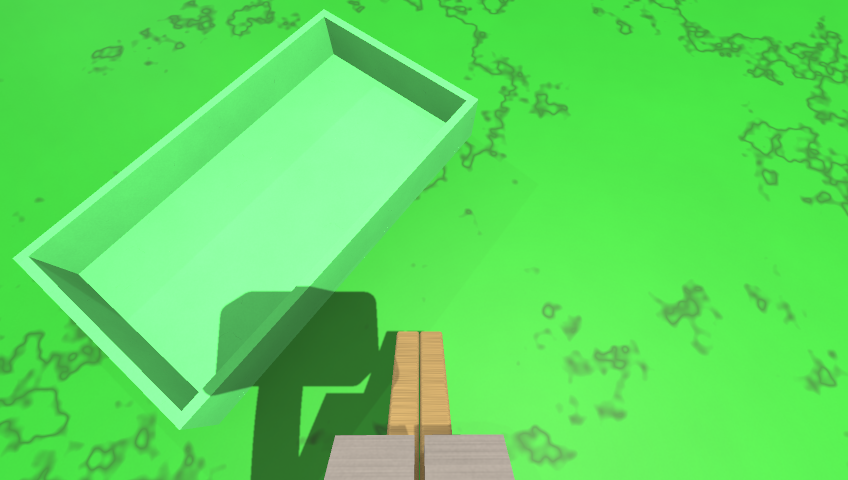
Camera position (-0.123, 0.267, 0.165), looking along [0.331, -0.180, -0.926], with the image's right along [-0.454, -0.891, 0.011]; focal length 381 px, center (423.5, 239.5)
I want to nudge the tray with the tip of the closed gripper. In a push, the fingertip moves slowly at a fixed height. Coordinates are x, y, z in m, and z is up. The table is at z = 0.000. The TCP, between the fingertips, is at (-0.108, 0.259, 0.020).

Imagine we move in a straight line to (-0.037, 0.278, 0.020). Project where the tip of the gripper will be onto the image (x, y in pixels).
(305, 212)

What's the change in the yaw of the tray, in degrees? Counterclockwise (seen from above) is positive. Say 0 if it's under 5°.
0

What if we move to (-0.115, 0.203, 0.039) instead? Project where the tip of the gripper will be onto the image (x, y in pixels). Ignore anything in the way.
(574, 283)
